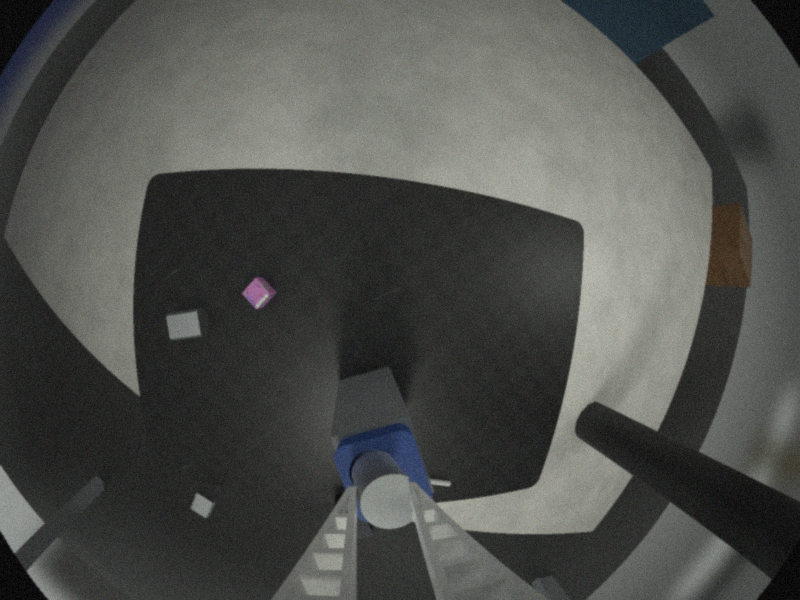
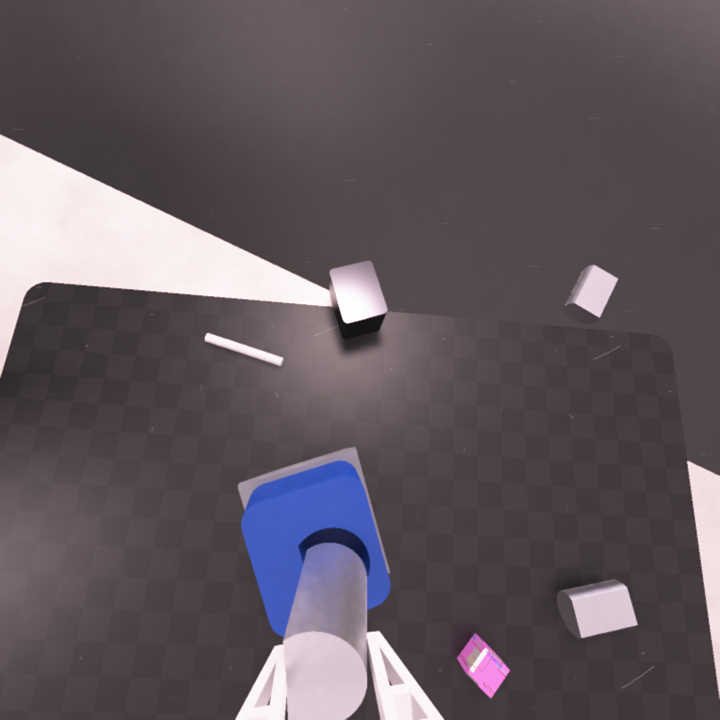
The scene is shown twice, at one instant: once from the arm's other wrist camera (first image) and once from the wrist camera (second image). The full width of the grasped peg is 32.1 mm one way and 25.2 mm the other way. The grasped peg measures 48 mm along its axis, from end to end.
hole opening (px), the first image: (375, 473)
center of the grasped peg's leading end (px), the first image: (376, 473)
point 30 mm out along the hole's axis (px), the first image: (375, 492)
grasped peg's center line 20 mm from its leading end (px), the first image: (382, 484)
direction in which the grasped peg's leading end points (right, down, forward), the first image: [-0.25, 0.25, 0.94]
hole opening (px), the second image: (330, 567)
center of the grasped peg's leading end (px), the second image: (329, 578)
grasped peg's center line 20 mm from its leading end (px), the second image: (324, 612)
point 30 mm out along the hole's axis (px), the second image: (336, 613)
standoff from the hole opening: 5 mm
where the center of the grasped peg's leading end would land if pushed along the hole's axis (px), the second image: (329, 571)
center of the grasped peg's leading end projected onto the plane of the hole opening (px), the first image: (376, 470)
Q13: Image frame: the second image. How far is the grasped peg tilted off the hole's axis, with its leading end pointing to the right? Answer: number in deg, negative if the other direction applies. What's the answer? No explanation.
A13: 10
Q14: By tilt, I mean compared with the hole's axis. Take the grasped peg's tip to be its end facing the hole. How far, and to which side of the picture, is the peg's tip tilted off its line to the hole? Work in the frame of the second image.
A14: 10° to the right
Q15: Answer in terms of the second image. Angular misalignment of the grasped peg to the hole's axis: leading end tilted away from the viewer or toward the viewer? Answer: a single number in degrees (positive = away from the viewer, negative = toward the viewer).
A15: -2
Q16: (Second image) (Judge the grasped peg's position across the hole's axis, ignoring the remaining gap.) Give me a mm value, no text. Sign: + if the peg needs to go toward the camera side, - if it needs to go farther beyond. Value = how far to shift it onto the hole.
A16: 2
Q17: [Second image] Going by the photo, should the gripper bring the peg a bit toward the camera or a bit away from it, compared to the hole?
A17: A bit toward the camera, 2 mm.
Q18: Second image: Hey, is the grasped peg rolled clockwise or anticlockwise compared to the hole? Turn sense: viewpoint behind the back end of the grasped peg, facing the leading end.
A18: clockwise
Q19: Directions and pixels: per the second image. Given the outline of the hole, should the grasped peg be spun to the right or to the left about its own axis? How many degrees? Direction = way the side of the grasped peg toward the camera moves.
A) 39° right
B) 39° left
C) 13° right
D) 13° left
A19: D
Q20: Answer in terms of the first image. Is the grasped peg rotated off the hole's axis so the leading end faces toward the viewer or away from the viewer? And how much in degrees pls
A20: 4° away
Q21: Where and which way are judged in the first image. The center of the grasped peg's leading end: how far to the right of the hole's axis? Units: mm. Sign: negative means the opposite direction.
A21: 1
